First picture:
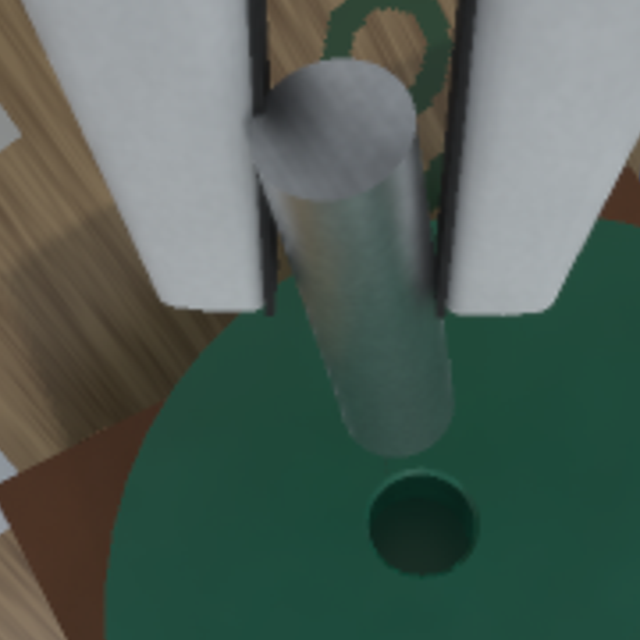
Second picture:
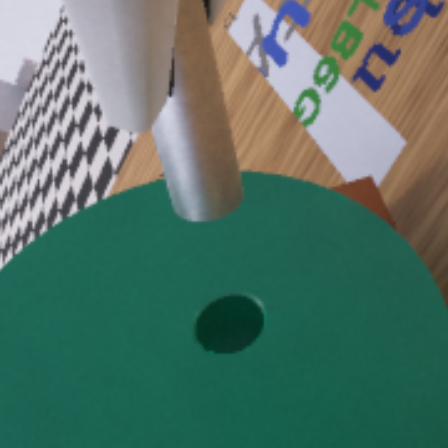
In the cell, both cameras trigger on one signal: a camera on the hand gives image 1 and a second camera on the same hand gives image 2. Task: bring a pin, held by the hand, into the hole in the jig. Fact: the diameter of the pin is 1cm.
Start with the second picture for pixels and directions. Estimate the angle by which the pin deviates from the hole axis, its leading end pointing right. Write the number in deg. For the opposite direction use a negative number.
-6

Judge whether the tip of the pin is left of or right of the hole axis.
right

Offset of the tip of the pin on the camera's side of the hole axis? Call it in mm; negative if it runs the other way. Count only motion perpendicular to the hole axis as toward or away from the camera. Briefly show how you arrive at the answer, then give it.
The second picture: leading end at [208, 198], hole at [228, 321]
The first picture: leading end at [398, 405], hole at [421, 522]
Let g be the gap along the axis, d the offset away from the second picture's camera, and s the offset to the right in the second picture
s ≈ 4.1 mm
In the second picture it looks 16.7 mm out along the axis: 0.61 g + 0.79 d - 0.02 s = 16.7
In the first picture it looks 9.8 mm out along the axis: 0.33 g - 0.7 d + 0.64 s = 9.8
Solving: g = 25.3 mm, d = 1.7 mm
Answer: -1.7

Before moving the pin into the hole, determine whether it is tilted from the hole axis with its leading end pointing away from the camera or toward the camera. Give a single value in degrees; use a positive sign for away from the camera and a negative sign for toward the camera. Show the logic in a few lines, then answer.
If it were straight, the pin would be seen about 47° from end-on
It's seen about 53° from end-on
Its rear end leans 53 - 47 = 6° away from the camera, so its leading end points toward the camera
Answer: -6
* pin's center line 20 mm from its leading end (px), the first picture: [370, 287]
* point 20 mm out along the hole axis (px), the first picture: [435, 453]
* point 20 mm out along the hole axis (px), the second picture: [194, 243]
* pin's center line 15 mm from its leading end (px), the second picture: [185, 105]
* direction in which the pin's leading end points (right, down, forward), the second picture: [0.24, 0.76, 0.61]
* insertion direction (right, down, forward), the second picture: [0.32, 0.66, 0.68]
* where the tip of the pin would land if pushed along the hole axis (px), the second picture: [248, 305]
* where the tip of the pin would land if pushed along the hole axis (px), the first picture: [387, 502]
